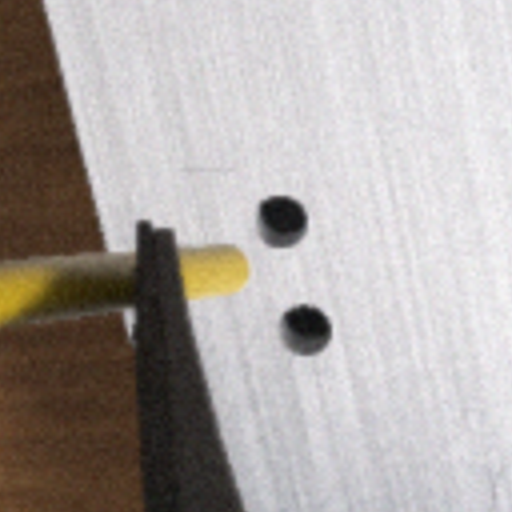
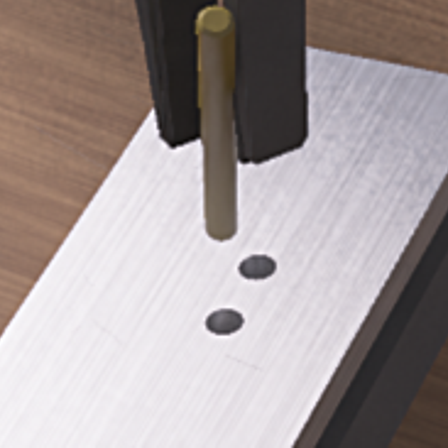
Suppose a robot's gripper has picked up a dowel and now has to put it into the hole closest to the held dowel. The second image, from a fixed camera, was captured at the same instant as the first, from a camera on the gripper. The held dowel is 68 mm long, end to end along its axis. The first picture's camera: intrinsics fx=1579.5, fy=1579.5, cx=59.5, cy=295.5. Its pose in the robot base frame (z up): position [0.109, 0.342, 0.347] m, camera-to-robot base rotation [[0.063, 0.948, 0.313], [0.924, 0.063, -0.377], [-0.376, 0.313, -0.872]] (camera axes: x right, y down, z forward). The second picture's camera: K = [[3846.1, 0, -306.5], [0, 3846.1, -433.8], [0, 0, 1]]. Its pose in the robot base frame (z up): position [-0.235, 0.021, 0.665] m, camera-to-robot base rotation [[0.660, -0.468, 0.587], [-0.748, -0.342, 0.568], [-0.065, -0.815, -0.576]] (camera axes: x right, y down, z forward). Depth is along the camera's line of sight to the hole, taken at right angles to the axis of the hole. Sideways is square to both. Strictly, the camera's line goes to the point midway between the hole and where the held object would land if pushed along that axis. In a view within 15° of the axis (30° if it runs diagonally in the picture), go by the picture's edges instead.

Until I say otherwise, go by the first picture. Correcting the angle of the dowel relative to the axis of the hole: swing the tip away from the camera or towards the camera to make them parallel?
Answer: towards
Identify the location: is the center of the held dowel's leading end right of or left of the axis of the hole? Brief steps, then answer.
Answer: Tip at (228, 268), hole at (280, 222)
Gap along the axis ≈ 23.6 mm
Pushed straight in, it lands at (253, 218)
Its miss has a component of 25.6 px left
Scale that way ≈ 7.88 px/mm
Offset = 25.6 / 7.88 = 3.2 mm
=> left
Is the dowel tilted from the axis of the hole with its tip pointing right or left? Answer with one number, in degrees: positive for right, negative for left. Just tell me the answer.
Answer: 20
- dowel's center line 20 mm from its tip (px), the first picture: (148, 278)
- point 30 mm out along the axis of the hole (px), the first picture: (251, 289)
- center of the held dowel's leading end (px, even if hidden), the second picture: (221, 228)
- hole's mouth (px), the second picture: (224, 321)
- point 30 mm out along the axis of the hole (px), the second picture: (202, 192)
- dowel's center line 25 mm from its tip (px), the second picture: (219, 156)
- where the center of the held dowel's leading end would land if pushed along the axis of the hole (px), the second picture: (238, 330)
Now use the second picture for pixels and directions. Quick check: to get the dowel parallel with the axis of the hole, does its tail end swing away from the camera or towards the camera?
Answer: away
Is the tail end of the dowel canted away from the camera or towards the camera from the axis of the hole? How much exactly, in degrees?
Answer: 20° towards
